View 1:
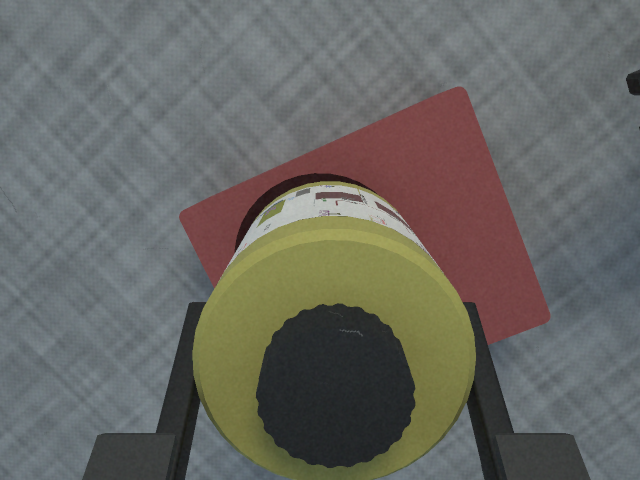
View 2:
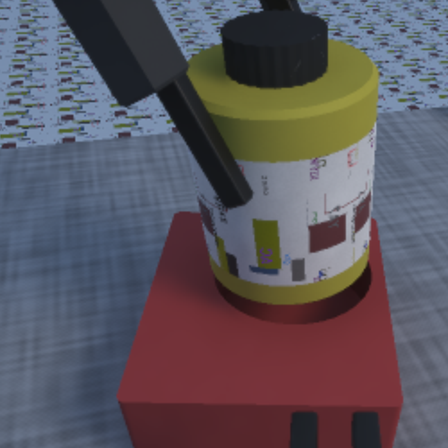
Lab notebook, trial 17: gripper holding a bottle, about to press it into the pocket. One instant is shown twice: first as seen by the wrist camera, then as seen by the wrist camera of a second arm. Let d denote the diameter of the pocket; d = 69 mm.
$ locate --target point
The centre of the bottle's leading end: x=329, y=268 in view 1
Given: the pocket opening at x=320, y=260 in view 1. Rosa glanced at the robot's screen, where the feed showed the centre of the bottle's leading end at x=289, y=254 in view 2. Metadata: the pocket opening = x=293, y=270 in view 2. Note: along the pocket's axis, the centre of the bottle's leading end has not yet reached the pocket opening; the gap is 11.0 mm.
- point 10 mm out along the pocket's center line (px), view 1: x=319, y=267
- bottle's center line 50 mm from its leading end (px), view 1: x=332, y=324
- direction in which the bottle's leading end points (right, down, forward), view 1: [0.00, -0.25, 0.97]
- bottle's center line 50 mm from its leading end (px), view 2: x=282, y=142
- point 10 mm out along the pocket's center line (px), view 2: x=293, y=251
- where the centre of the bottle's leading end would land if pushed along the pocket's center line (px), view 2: x=289, y=275
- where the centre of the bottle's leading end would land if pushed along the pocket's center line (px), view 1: x=330, y=260
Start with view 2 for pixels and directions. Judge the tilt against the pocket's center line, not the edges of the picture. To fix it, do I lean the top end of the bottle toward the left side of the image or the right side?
Right side
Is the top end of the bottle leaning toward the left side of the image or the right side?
Left side
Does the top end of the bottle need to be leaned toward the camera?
No
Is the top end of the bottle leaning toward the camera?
Yes
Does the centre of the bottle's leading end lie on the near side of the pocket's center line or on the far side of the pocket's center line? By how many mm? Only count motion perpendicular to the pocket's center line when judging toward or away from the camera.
near side, 3.4 mm
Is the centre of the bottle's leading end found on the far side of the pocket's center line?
no
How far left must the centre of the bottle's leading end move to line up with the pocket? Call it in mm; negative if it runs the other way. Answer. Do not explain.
-1.6
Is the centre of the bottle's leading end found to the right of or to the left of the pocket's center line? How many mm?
left, 1.6 mm
